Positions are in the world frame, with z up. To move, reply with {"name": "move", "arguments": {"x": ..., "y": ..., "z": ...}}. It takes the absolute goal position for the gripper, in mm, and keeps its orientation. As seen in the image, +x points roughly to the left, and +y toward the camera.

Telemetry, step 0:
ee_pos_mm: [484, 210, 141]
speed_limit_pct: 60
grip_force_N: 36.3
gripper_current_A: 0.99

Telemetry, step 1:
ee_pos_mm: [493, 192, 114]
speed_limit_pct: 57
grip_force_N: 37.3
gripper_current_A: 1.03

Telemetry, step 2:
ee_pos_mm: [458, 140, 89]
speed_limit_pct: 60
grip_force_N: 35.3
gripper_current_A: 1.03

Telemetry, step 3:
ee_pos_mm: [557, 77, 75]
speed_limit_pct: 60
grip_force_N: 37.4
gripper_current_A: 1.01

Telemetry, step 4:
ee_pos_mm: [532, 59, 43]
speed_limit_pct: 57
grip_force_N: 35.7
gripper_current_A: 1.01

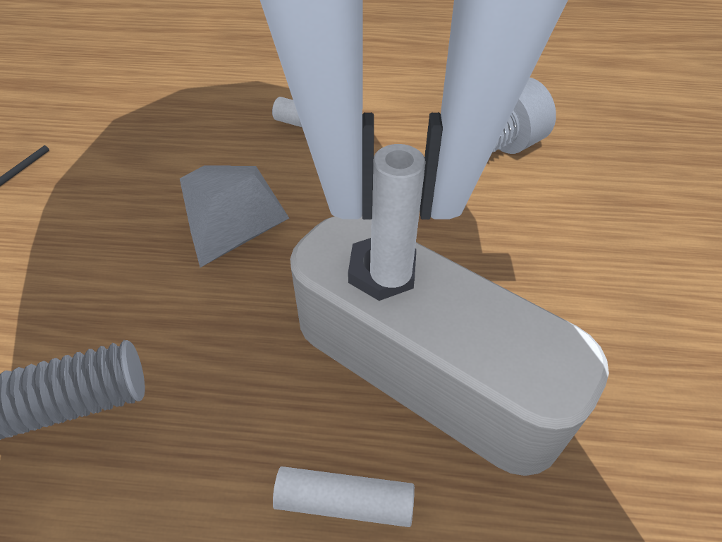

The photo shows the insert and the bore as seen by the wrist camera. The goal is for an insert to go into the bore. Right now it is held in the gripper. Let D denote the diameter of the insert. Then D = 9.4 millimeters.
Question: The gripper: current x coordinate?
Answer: 532 mm
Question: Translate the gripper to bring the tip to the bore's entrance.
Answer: {"name": "move", "arguments": {"x": 533, "y": 49, "z": 35}}
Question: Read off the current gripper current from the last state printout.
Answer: 1.01 A
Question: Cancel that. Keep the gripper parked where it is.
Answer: {"name": "move", "arguments": {"x": 532, "y": 59, "z": 43}}
